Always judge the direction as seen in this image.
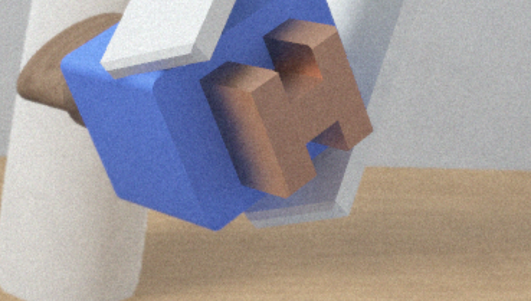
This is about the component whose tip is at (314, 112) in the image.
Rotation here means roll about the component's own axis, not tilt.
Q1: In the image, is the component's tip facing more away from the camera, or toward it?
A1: Toward

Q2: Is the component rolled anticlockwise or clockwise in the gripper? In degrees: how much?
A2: 19.6° clockwise
